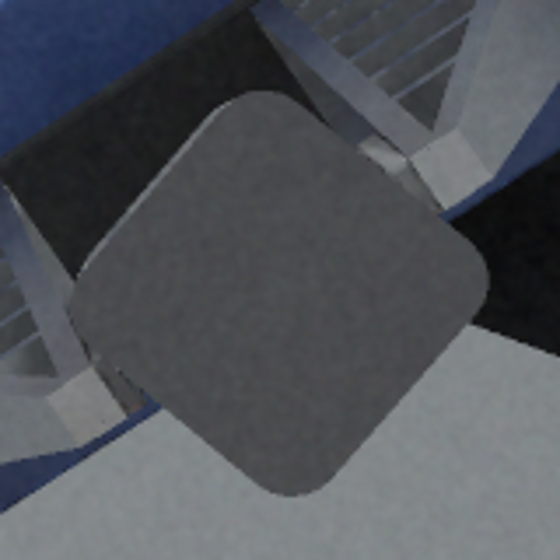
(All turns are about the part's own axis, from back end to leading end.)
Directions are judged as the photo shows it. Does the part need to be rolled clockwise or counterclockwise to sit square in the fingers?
Clockwise
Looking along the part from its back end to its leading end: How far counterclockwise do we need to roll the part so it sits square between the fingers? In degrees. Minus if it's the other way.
16
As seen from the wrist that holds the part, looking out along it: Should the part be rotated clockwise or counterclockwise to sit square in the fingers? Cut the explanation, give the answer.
Counterclockwise
